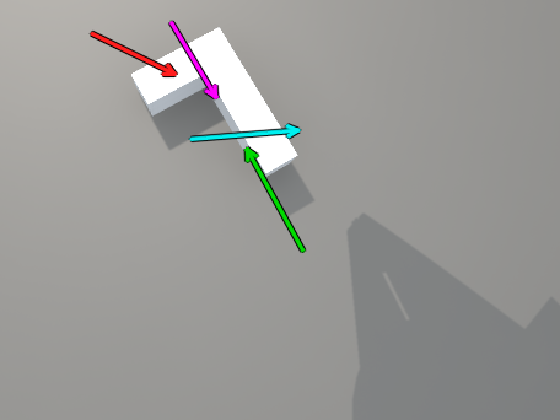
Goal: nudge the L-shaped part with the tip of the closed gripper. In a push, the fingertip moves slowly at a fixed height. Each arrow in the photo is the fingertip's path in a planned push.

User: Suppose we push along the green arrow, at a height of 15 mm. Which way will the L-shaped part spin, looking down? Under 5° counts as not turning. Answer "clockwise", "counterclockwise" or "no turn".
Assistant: no turn
